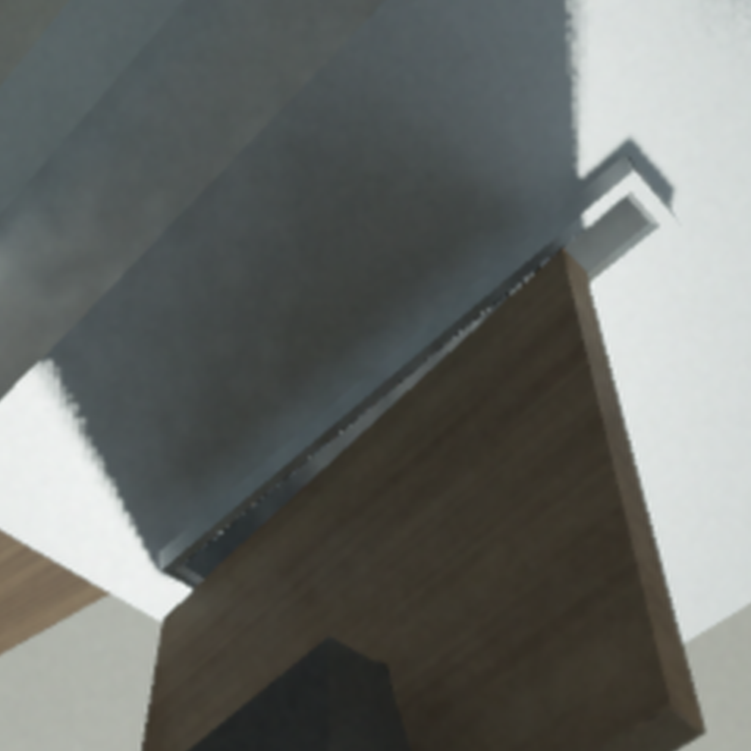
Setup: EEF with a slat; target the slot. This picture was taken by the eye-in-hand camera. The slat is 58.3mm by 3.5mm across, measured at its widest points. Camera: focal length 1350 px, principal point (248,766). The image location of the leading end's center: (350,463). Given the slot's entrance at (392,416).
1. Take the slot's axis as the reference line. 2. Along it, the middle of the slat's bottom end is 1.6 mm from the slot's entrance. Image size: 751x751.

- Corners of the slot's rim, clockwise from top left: (182,569), (628,198), (652,226), (208,585)
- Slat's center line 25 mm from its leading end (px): (349,617)
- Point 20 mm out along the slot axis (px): (425,555)
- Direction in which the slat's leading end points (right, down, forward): [0.06, -0.71, 0.70]
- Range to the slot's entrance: 14.2 cm
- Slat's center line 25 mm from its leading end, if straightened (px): (386,643)
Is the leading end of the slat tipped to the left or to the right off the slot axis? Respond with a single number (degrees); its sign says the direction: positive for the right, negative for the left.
6
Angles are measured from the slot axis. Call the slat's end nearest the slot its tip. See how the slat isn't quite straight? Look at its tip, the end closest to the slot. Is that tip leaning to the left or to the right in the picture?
Right
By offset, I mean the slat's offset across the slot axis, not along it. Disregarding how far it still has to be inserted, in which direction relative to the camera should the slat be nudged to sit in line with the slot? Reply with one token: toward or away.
toward
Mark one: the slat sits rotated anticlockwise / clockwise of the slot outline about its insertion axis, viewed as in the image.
anticlockwise
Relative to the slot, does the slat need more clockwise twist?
Yes.
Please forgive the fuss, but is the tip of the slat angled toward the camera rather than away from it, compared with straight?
No
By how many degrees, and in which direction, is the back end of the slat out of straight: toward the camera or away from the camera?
9°, toward the camera
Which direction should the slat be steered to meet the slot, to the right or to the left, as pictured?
It should be steered to the right.
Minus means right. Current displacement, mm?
5.1 mm
